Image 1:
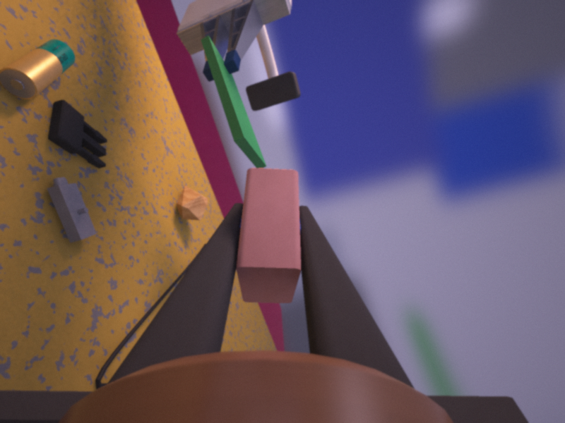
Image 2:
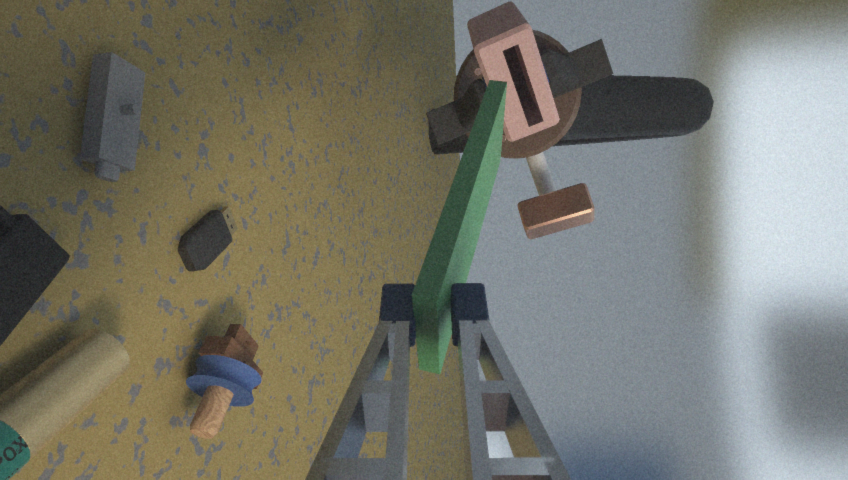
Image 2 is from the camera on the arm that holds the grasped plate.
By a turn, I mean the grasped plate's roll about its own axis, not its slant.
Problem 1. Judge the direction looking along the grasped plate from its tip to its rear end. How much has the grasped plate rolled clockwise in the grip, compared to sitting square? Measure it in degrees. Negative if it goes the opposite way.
2
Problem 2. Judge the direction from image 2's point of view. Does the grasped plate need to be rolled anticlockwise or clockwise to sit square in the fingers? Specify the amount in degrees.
Clockwise, 2 deg
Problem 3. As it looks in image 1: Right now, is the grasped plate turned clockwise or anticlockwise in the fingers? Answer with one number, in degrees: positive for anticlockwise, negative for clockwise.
-2
